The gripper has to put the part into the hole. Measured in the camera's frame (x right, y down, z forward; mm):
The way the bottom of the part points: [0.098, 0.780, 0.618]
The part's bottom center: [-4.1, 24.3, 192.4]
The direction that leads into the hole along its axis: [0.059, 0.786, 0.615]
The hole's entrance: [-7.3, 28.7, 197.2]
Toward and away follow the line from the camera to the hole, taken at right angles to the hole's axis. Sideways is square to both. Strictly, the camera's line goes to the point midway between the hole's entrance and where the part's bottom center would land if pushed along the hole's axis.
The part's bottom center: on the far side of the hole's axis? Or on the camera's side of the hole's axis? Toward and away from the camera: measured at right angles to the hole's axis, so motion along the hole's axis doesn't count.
Camera's side
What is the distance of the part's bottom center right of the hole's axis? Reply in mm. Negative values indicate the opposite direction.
3
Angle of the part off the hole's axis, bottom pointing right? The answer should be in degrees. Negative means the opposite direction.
2
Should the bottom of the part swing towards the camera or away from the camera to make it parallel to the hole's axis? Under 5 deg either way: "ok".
ok
